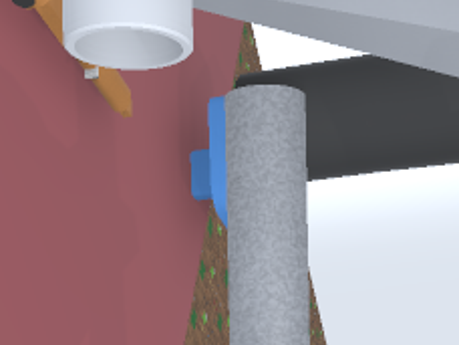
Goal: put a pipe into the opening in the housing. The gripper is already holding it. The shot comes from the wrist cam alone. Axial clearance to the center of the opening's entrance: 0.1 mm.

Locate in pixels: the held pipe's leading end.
x=264, y=97
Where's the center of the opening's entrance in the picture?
x=129, y=49
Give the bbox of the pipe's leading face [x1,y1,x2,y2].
[224, 84, 304, 108]
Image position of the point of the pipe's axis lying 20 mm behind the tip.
x=267, y=219
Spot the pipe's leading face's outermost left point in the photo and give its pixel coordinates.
x=224, y=97
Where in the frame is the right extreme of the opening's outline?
x=182, y=49
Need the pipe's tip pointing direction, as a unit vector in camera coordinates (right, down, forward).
[-0.02, -1.00, -0.03]
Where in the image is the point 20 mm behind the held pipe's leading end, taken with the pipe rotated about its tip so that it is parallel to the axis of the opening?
x=267, y=219
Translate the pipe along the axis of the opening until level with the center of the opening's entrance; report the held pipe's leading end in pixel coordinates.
x=264, y=96
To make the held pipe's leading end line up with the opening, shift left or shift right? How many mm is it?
20.5 mm left
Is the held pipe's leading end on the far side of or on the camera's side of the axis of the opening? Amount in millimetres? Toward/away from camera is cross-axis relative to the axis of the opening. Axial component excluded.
21.8 mm to the far side
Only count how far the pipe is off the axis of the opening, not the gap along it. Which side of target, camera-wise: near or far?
Far.
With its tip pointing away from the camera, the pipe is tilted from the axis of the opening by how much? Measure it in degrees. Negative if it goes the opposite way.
0.0
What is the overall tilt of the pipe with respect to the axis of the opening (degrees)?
0.0
